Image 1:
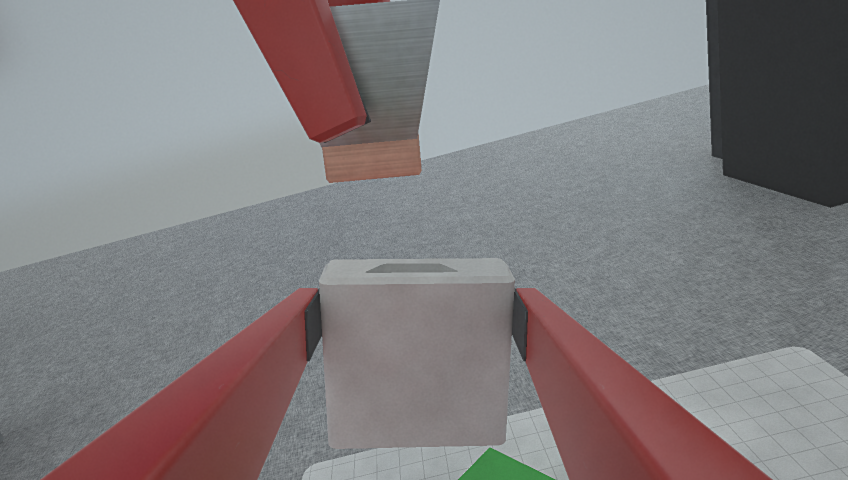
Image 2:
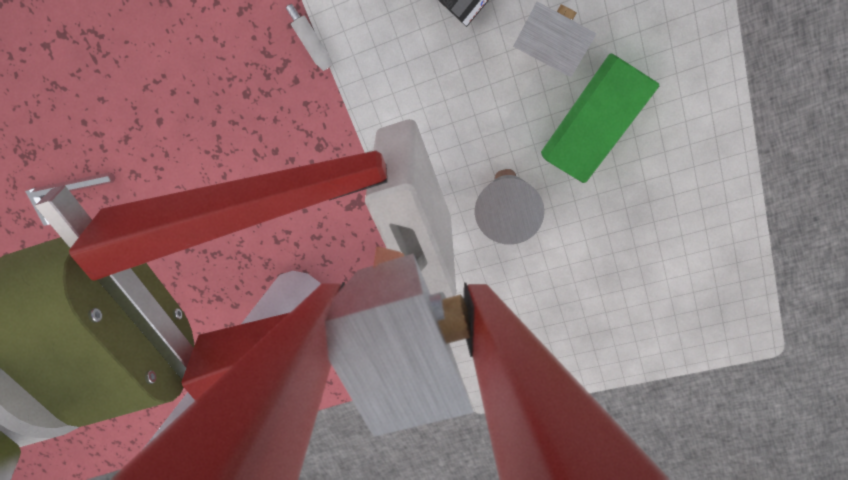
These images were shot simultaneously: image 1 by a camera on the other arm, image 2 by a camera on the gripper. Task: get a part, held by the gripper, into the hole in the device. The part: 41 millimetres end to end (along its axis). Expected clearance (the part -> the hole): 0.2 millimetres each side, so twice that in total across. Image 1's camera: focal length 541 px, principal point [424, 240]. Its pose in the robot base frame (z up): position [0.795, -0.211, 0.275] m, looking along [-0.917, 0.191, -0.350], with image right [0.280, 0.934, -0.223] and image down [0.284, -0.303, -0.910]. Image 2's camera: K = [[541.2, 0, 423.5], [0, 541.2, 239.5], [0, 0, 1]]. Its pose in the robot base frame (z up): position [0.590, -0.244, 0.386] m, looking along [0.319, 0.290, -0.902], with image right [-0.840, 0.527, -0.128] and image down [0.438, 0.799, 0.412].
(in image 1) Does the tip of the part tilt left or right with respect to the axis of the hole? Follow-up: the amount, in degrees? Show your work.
Tip at [375, 177]
30 mm back along its center line: [362, 59]
If it were straight, that would be at [372, 59]
The difference has a component of 10.2 px left
At about 3.97 px/mm, that's 10.2 / 3.97 = 2.6 mm
Its rear end leans asin(2.6 / 30) = 5° that way, so its tip points right
=> 5° right
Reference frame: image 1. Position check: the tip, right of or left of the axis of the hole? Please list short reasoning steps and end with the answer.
Tip at [375, 177], hole at [411, 267]
Gap along the axis ≈ 25.7 mm
Pushed straight in, it lands at [377, 267]
Its miss has a component of 34.6 px left
Scale that way ≈ 3.55 px/mm
Offset = 34.6 / 3.55 = 9.7 mm
=> left
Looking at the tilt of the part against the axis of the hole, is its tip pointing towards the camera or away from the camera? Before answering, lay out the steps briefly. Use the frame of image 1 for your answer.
If it were straight, the part would be seen about 80° from end-on
It's seen about 82° from end-on
Its rear end leans 82 - 80 = 2° away from the camera, so its tip points towards the camera
=> towards
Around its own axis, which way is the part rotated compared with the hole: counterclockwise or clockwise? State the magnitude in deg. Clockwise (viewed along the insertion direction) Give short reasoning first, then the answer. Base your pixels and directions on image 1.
Across its tip, its midline runs from [332, 180] to [417, 173]
Matched to the hole, that would run from [332, 180] to [417, 173]
So it's rolled about 0°
=> 0°
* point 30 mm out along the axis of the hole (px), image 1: [411, 161]
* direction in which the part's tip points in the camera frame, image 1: [0.08, 0.96, 0.26]
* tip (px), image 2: [401, 275]
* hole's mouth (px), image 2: [411, 249]
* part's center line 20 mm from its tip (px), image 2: [399, 316]
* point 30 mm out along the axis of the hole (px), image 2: [409, 307]
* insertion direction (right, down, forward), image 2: [0.00, -0.59, 0.81]
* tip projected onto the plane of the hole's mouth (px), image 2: [403, 227]
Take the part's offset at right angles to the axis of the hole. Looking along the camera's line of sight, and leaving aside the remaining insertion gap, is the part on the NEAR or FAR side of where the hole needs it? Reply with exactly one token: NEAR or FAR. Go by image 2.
NEAR
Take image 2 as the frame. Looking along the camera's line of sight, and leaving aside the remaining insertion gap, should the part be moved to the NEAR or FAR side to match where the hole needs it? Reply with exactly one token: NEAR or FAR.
FAR
